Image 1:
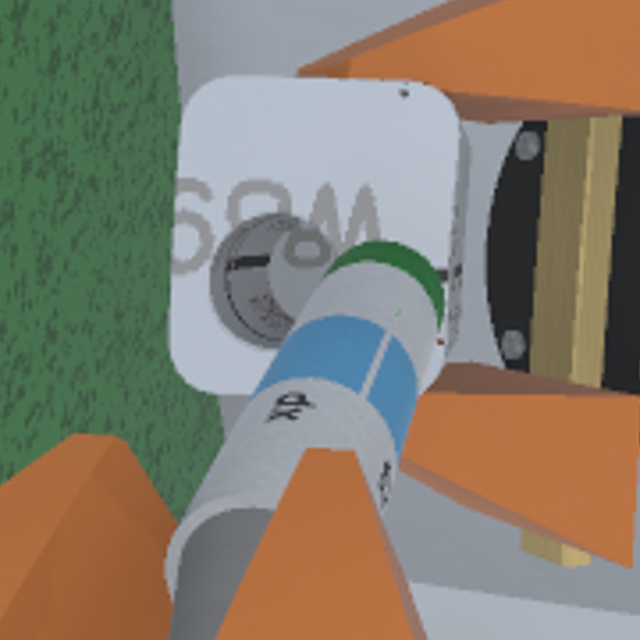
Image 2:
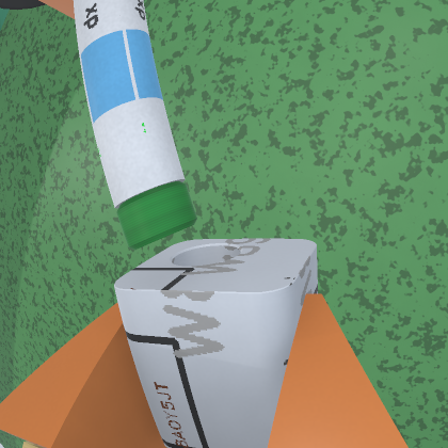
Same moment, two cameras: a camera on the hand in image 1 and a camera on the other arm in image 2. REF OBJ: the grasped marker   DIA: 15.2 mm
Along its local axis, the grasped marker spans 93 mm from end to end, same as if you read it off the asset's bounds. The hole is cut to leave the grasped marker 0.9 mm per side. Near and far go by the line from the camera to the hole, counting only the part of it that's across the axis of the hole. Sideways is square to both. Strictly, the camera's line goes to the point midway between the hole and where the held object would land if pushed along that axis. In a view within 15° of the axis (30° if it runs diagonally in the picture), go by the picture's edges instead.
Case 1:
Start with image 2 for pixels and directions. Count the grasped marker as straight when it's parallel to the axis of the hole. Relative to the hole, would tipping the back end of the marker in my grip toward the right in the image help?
Yes
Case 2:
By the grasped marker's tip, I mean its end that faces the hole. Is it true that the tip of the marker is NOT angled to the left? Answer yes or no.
yes
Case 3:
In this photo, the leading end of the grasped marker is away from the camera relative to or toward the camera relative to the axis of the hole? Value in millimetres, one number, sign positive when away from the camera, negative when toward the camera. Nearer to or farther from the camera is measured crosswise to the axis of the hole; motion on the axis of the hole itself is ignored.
-12.6
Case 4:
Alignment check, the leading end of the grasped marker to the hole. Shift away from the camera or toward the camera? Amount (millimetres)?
away, 12.6 mm
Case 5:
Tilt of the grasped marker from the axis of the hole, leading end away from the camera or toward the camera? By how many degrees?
toward, 10.8°
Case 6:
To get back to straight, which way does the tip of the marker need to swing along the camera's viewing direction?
Away from the camera
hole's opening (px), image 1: (272, 281)
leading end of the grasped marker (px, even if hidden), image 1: (383, 298)
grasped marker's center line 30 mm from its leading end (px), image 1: (337, 400)
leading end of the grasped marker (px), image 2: (164, 237)
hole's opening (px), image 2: (205, 253)
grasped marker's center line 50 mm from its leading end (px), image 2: (110, 19)
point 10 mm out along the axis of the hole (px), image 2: (201, 212)
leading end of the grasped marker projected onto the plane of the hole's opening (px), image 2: (170, 276)
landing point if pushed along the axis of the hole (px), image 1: (390, 295)
